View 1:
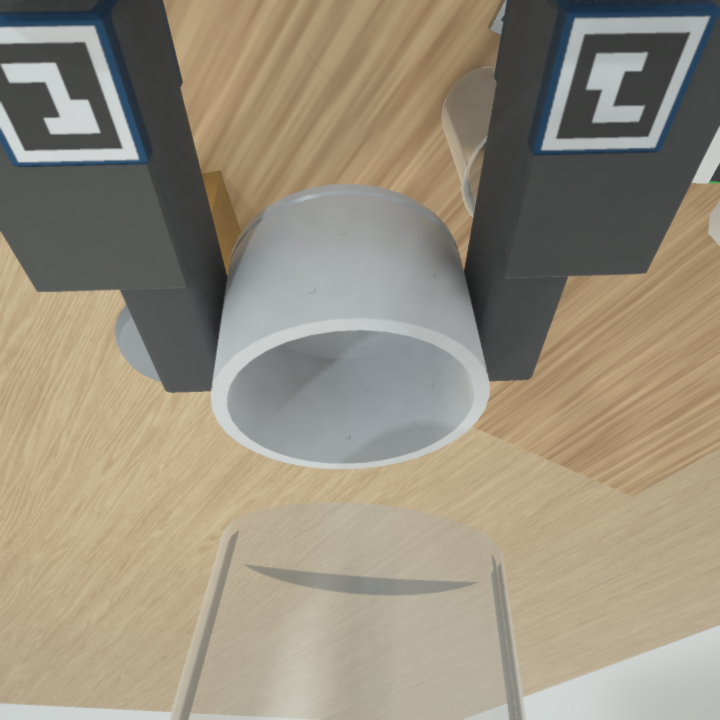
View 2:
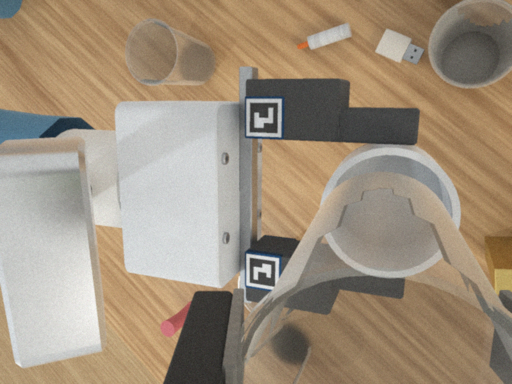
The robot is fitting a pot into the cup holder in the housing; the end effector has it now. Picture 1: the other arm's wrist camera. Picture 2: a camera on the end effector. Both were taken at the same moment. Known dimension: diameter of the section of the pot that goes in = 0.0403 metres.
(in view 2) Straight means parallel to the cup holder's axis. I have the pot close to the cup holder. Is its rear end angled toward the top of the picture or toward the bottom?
Bottom
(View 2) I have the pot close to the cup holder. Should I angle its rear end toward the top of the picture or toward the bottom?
Top
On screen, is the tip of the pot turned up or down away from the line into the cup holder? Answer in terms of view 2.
up
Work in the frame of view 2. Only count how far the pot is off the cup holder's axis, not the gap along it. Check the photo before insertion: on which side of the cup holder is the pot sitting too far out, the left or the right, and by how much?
The left, 2.3 mm
